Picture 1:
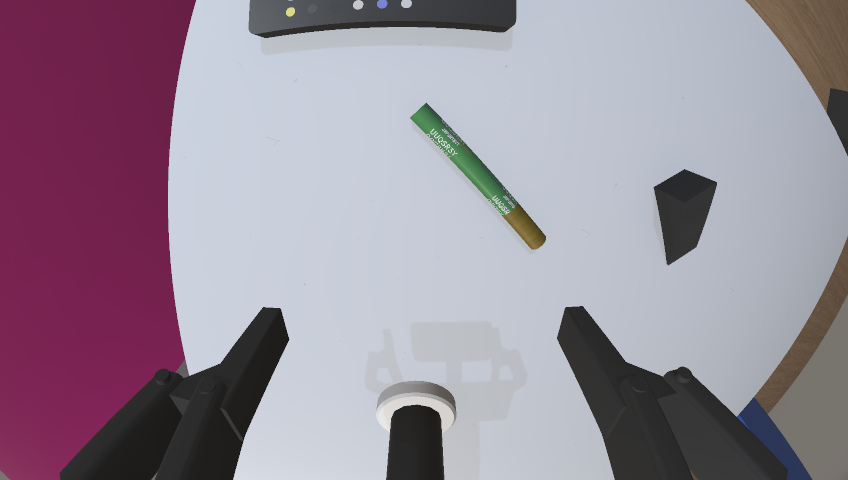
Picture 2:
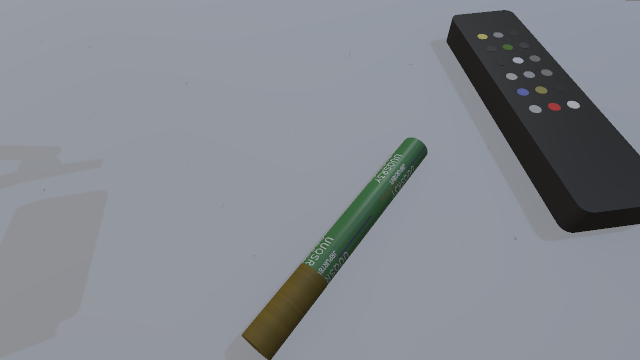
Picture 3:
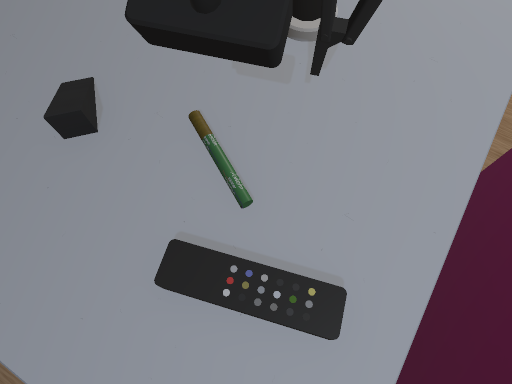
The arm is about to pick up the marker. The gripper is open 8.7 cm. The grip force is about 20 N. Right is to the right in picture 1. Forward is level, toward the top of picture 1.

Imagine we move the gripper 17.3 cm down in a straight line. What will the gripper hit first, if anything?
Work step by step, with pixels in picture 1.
Path of the gripper's tip: (423, 329) to (422, 184)
Height above the table: 16.9 cm to -0.5 cm
After 15.4 cm, a finger hits the marker at (487, 183).
Answer: The marker
